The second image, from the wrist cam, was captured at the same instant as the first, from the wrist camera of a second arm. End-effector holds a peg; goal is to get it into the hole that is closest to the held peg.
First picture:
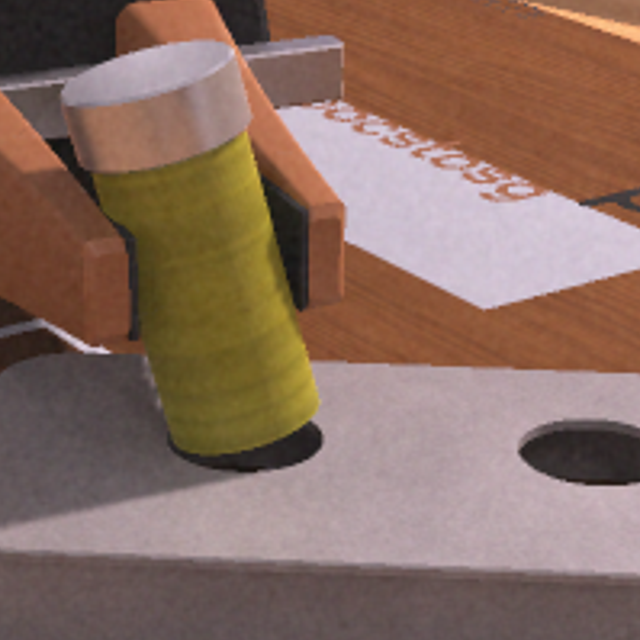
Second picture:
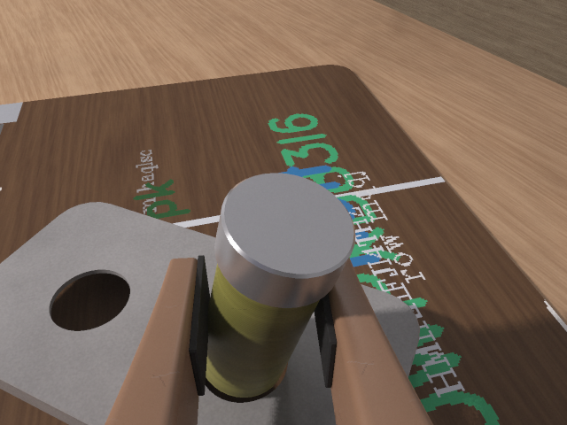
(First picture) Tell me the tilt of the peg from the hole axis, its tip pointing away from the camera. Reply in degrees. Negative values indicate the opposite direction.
-1.1
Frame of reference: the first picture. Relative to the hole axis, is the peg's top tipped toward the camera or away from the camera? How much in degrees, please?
away, 1.1°
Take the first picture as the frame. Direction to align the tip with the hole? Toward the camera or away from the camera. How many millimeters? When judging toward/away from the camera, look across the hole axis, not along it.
0 mm
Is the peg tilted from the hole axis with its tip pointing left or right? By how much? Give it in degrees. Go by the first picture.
right, 15.0°
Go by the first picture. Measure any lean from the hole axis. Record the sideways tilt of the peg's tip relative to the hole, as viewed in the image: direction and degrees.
Right, 15.0°
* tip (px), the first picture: [245, 418]
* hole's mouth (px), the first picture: [245, 438]
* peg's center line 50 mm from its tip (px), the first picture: [148, 80]
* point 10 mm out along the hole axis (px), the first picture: [245, 372]
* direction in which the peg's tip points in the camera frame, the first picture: [0.23, 0.87, 0.44]
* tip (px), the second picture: [242, 354]
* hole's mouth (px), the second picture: [243, 360]
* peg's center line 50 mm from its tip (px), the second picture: [288, 224]
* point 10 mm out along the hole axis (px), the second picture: [241, 337]
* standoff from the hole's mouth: 3 mm
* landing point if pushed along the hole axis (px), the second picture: [243, 361]
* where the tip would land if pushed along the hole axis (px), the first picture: [245, 437]
